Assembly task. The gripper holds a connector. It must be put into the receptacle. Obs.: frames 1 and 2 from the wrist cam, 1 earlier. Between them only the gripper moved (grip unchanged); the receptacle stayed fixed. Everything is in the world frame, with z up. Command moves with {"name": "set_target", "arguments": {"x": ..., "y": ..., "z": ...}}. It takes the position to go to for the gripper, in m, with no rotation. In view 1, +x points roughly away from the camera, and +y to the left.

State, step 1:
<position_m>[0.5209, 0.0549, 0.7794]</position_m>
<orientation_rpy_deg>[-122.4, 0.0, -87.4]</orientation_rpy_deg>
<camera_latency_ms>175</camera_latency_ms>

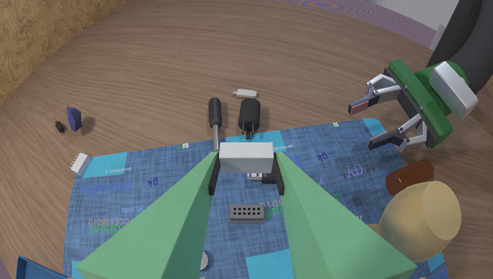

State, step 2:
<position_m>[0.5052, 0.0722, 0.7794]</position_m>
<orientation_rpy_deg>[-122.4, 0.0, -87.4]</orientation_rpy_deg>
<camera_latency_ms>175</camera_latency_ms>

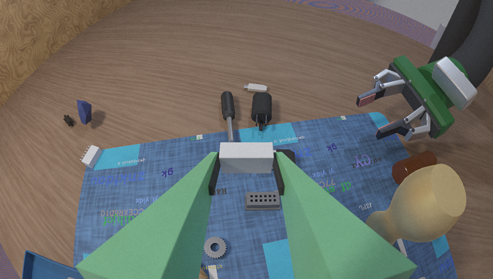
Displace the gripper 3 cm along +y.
{"name": "set_target", "arguments": {"x": 0.5052, "y": 0.1022, "z": 0.7794}}
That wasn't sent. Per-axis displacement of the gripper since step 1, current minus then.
[-0.0157, 0.0173, 0.0000]
